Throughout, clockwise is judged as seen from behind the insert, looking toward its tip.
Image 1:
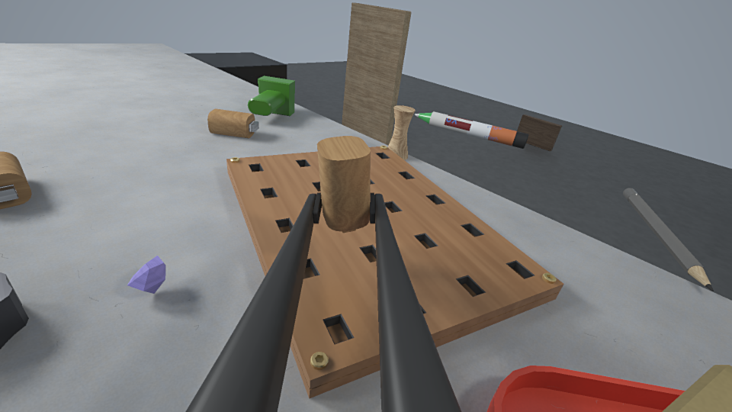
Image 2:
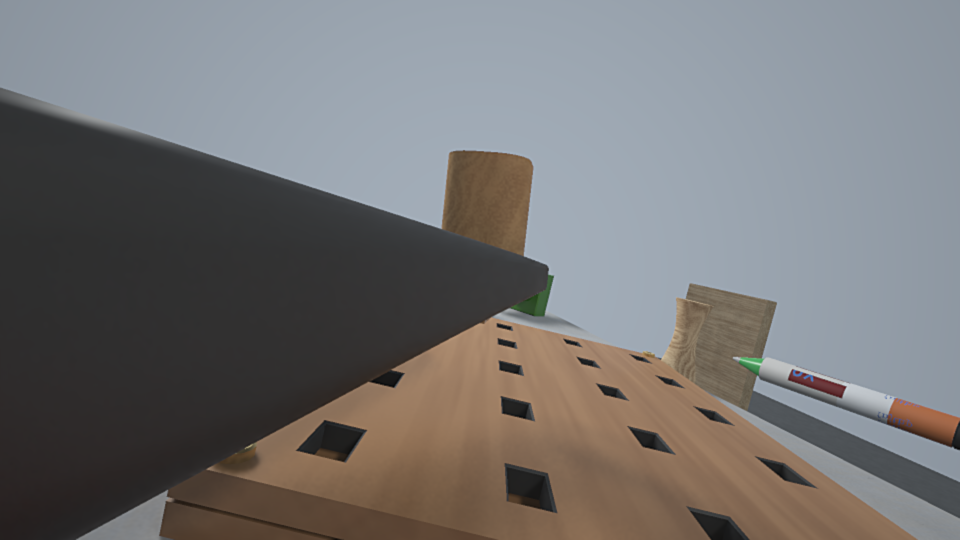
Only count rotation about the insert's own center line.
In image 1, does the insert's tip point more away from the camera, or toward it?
away

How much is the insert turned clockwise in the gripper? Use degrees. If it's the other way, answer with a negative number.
-17.5
